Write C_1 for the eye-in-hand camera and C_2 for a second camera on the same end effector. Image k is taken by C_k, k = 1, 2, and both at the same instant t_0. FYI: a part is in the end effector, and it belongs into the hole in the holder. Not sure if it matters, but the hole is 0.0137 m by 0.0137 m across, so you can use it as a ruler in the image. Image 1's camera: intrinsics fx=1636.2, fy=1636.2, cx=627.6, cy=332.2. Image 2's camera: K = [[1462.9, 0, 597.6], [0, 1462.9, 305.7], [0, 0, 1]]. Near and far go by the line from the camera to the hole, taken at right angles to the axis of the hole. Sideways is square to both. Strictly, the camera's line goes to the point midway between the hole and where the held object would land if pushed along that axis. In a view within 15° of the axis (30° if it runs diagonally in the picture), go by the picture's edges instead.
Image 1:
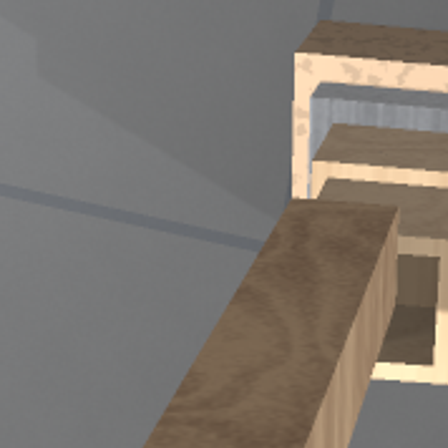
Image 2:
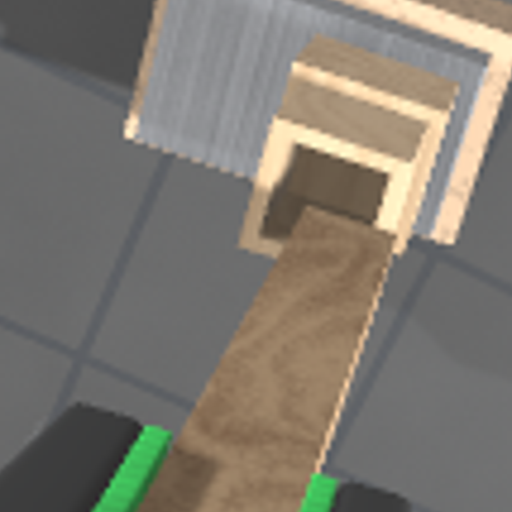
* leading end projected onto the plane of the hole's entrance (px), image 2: [340, 261]
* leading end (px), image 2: [340, 261]
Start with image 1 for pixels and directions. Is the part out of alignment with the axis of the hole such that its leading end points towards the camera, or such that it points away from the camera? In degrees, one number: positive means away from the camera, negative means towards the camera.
0
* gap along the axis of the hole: 0.2 mm
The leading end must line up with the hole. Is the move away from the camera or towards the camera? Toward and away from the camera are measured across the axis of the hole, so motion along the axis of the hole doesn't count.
away
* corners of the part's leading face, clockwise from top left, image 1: [292, 197], [398, 206], [395, 304], [291, 296]
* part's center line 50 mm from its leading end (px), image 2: [261, 440]
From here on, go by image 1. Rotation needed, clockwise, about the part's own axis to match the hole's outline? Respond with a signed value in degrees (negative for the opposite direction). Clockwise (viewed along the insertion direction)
1
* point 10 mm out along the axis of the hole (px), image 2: [309, 231]
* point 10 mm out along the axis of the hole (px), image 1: [366, 340]
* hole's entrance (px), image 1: [377, 307]
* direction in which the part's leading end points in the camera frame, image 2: [-0.01, -0.38, 0.93]
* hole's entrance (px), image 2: [324, 205]
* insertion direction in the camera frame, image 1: [-0.02, -0.37, 0.93]
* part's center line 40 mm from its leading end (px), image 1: [279, 396]
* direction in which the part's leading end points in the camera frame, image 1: [-0.01, -0.38, 0.93]
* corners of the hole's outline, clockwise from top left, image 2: [285, 138], [391, 174], [361, 270], [258, 236]
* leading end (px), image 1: [344, 251]
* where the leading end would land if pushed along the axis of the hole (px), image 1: [344, 251]
